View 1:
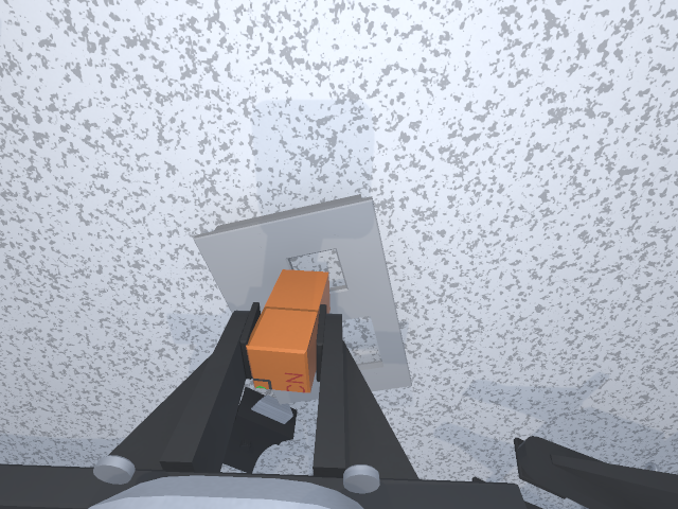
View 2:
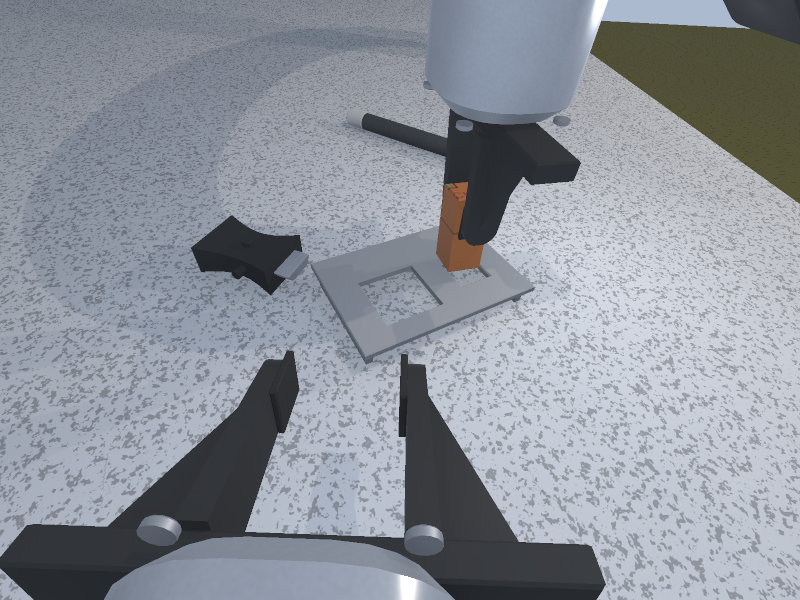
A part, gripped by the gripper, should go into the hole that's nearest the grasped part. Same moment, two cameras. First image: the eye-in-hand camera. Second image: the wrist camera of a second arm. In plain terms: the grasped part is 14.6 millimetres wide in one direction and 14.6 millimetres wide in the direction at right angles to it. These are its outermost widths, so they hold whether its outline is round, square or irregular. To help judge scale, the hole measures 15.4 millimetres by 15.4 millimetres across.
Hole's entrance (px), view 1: (317,274)
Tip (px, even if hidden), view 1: (307,288)
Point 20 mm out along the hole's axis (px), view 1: (312,316)
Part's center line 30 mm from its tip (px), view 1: (282,360)
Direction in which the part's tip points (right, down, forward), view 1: [0.13, -0.51, 0.85]
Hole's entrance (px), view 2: (465,269)
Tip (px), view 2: (456,261)
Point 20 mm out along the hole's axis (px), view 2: (474,233)
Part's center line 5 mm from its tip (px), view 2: (458,251)
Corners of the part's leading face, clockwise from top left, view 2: (437,255), (464,251), (477,267), (448,272)
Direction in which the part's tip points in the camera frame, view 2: [-0.04, 0.76, 0.65]
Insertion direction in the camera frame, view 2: [-0.05, 0.69, 0.72]
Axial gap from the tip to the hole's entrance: 2.8 mm
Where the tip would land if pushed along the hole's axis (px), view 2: (455,266)
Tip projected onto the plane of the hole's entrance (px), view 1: (308,283)
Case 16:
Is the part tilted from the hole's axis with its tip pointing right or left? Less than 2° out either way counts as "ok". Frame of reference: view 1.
Right
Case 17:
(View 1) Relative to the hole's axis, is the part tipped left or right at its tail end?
Left
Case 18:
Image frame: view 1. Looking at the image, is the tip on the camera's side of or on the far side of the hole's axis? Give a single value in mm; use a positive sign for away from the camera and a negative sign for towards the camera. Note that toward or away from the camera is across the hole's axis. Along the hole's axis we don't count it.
+3.9
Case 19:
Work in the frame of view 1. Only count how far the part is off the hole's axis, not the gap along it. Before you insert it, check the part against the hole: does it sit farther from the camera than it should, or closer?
Farther
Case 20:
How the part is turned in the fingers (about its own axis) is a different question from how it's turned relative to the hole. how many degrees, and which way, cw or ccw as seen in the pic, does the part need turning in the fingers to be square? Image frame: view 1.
3° cw
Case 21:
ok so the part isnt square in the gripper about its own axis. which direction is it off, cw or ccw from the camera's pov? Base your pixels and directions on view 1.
ccw
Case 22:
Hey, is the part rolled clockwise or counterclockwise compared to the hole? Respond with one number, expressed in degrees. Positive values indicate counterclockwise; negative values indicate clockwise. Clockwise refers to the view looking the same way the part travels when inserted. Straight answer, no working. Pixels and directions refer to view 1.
-13
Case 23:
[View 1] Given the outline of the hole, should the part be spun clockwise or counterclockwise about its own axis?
Counterclockwise
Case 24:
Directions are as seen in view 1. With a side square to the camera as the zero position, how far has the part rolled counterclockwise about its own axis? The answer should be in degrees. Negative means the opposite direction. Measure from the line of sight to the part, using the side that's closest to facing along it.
+19
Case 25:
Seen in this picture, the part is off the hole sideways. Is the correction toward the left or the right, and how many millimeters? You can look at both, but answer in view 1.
Toward the right, 2.6 mm
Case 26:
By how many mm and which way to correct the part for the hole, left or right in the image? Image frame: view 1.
2.6 mm right
